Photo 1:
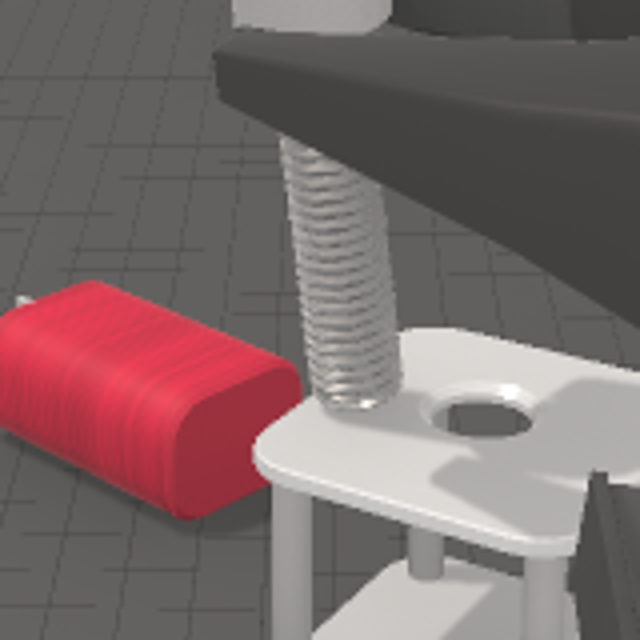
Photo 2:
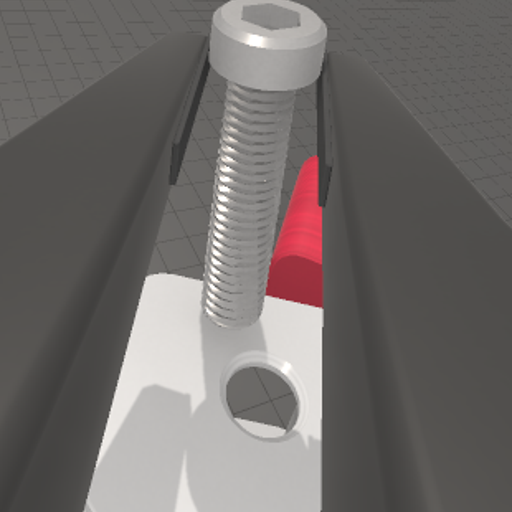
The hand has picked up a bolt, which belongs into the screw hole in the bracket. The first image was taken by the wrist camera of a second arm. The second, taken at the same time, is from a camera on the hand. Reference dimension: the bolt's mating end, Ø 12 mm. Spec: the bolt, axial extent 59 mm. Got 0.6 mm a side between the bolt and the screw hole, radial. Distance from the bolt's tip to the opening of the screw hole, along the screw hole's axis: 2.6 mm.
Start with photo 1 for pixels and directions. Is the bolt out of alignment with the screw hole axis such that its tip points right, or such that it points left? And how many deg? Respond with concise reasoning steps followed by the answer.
Tip at [357, 386]
50 mm back along its center line: [314, 24]
If it were straight, that would be at [359, 6]
The difference has a component of 43.4 px left
At about 8.48 px/mm, that's 43.4 / 8.48 = 5.1 mm
Its back end leans asin(5.1 / 50) = 6° that way, so its tip points right
So: right, 6°
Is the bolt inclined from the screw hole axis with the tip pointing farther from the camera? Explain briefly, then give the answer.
If it were straight, the bolt would be seen about 64° from end-on
It's seen about 58° from end-on
Its back end leans 64 - 58 = 6° closer to the camera, so its tip points farther from the camera
So: yes
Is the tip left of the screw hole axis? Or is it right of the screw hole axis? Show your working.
Tip at [357, 386], screw hole at [482, 408]
Gap along the axis ≈ 2.6 mm
Pushed straight in, it lands at [357, 405]
Its miss has a component of 124.7 px left
Scale that way ≈ 7.93 px/mm
Offset = 124.7 / 7.93 = 15.7 mm
So: left
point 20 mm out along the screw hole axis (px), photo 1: [485, 262]
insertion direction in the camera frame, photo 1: [0.01, 0.94, 0.33]
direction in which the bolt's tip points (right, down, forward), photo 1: [0.13, 0.90, 0.42]
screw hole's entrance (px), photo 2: [264, 393]
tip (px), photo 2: [231, 305]
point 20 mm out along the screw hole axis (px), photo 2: [297, 308]
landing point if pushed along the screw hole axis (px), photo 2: [228, 315]
